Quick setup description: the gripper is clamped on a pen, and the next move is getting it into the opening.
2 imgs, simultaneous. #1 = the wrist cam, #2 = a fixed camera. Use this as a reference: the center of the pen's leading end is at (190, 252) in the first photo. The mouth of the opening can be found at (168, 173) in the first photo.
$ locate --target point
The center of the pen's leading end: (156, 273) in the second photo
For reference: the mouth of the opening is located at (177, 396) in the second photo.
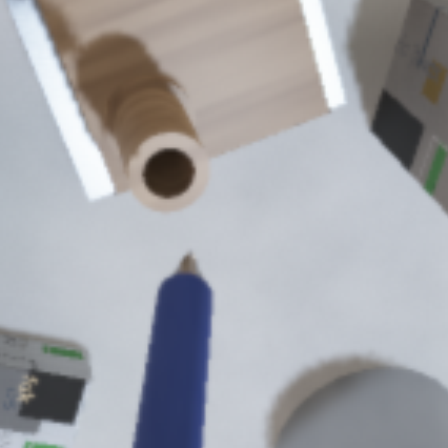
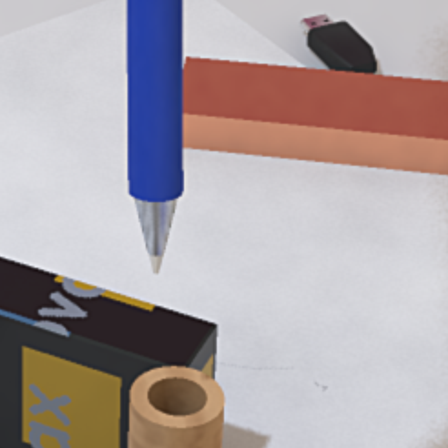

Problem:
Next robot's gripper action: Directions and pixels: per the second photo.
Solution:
Swing the pen's back end 2° right and 12° closer to the camera, pivoting on its leading end. Move the pen 5 mm right. Then slide it straight in.
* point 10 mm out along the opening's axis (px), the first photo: (175, 192)
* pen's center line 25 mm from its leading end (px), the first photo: (181, 326)
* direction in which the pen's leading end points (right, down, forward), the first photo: [0.09, -0.57, 0.82]
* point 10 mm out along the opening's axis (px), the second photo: (179, 353)
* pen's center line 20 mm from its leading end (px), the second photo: (155, 169)
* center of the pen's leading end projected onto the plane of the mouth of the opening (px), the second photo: (151, 394)
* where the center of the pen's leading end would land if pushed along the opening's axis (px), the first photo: (169, 194)
